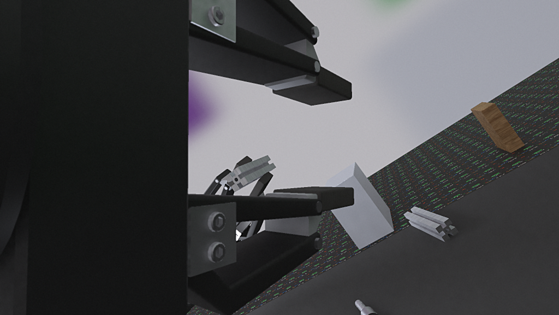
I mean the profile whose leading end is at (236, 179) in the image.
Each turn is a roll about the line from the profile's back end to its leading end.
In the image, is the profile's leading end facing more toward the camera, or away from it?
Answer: toward
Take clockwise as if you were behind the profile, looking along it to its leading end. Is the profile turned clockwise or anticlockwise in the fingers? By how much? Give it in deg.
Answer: 19.4° anticlockwise
